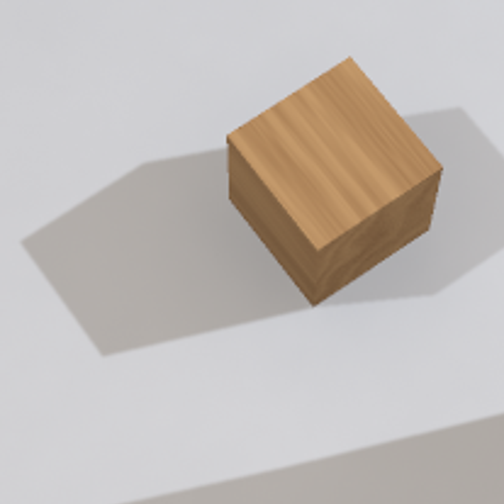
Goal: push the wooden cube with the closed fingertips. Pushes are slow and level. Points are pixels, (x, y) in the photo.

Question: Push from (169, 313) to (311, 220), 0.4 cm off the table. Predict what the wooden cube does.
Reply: It slides along with almost no turn.
